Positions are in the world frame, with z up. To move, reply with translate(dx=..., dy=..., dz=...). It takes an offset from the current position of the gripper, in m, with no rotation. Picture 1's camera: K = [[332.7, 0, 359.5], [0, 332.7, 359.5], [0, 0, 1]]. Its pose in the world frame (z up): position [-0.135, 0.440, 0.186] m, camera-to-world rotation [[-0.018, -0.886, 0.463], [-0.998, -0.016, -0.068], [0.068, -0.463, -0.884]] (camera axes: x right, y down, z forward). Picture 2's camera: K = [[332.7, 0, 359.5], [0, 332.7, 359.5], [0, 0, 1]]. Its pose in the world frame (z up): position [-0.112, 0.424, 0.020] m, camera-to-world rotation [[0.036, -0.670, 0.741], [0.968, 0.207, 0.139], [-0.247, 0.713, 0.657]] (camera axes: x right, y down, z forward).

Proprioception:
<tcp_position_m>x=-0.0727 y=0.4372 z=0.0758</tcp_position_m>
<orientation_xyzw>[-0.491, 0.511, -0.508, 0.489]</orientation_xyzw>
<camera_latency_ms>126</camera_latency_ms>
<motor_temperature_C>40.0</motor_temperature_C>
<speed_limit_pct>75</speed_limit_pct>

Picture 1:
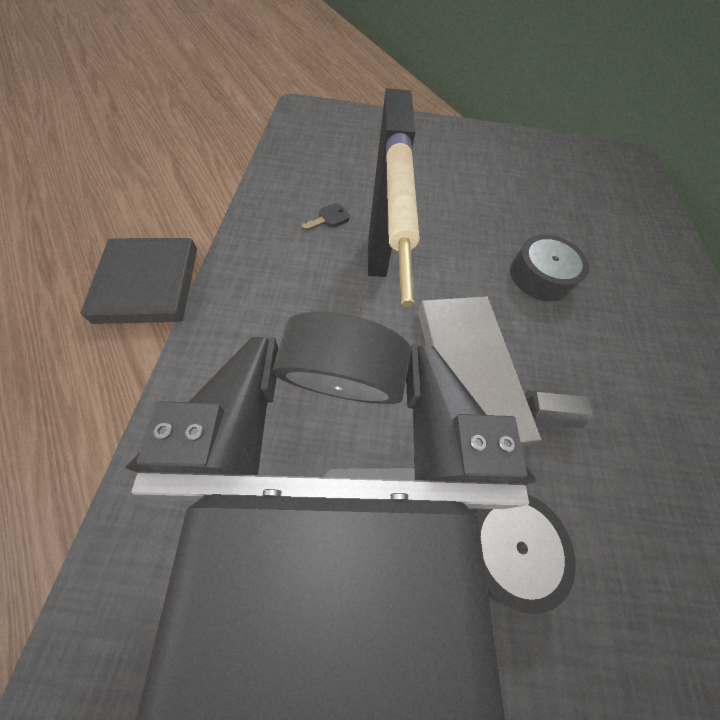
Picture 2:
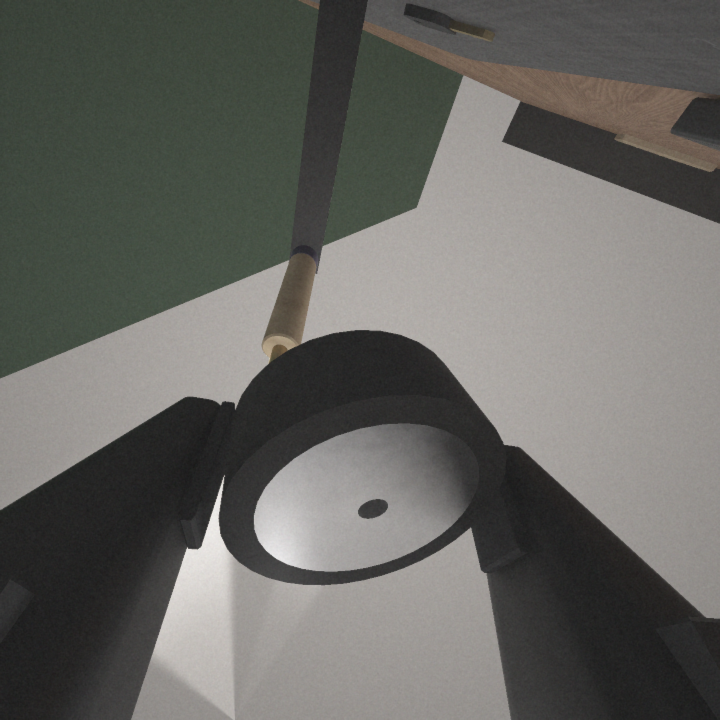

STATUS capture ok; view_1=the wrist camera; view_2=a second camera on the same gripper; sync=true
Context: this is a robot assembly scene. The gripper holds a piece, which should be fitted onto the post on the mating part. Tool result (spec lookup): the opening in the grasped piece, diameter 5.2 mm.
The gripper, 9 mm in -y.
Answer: translate(dx=0.0000, dy=-0.0090, dz=0.0000)
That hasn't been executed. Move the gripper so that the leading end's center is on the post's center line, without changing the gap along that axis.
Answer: translate(dx=-0.0008, dy=-0.0200, dz=0.0151)
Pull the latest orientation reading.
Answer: [-0.491, 0.511, -0.508, 0.489]
